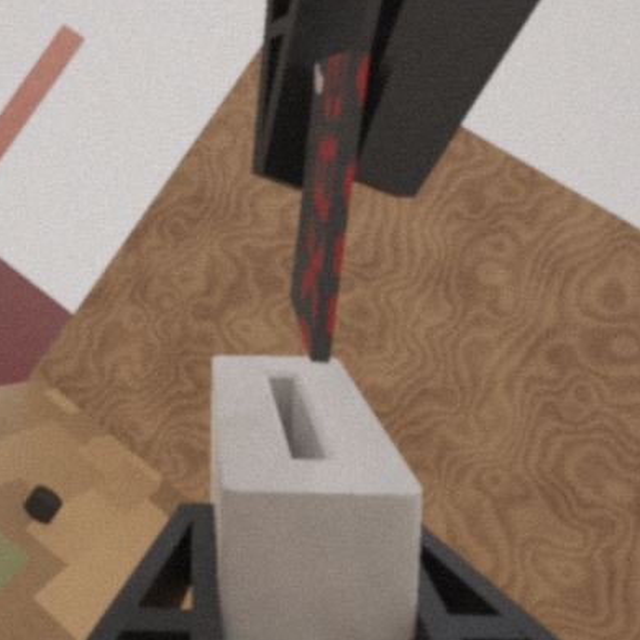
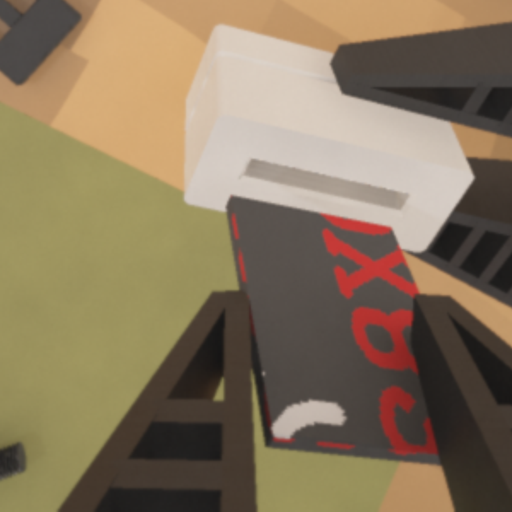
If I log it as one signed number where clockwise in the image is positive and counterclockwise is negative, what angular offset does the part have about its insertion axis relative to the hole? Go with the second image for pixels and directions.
2°

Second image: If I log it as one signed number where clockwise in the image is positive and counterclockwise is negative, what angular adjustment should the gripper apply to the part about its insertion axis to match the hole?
-2°

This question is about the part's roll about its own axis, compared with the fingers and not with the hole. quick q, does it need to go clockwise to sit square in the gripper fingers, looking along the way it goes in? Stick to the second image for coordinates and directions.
no

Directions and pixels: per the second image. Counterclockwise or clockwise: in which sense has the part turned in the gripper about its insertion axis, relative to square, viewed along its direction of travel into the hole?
Clockwise

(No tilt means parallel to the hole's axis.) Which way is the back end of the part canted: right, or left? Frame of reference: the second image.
It's canted right.

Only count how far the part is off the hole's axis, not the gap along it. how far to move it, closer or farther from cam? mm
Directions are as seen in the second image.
farther, 4.2 mm

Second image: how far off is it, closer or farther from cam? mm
closer, 4.2 mm

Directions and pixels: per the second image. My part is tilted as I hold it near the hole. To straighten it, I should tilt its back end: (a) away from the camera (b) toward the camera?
a

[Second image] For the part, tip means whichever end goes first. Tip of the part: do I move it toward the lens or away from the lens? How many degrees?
Toward the lens, 2°

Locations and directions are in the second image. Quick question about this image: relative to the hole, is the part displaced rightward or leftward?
It's displaced leftward.

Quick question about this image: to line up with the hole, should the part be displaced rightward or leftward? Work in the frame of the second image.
It should be displaced rightward.

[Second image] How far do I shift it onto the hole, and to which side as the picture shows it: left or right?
3.2 mm to the right
